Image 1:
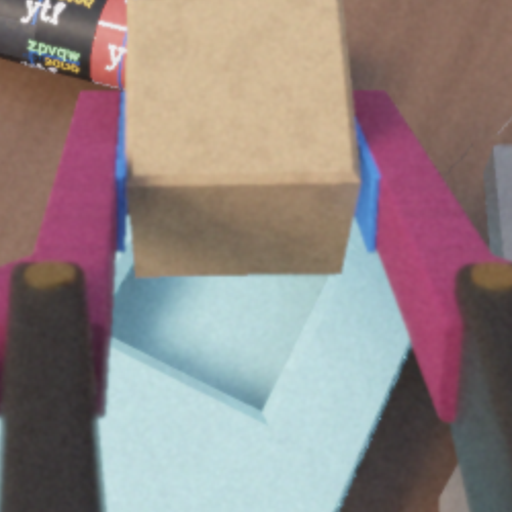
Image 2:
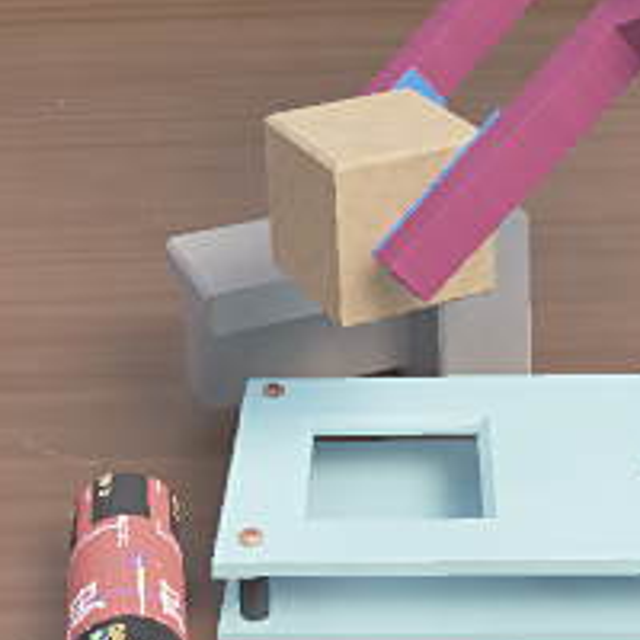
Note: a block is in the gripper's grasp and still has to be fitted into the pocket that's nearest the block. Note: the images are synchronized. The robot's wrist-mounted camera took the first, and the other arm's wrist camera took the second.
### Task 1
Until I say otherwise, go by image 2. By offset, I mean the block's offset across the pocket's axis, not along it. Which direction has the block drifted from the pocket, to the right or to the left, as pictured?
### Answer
It has drifted to the left.

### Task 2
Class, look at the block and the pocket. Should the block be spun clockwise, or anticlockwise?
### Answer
clockwise

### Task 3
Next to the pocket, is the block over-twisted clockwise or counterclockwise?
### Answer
counterclockwise

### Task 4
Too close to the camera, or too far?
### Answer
Too far.

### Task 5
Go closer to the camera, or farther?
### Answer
Closer.

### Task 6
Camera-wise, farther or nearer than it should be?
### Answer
Farther
